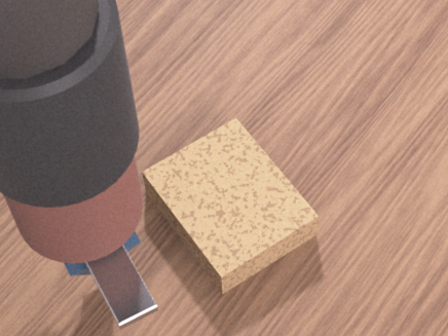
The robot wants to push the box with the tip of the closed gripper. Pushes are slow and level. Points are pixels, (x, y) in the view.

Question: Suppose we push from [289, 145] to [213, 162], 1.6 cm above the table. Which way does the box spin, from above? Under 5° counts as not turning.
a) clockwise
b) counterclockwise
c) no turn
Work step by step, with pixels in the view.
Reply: In the view, it goes mostly left.
The center of mass is at [229, 203].
The push's line passes above the center of mass.
Pushing left, above the center of mass, turns it counterclockwise.
Answer: b
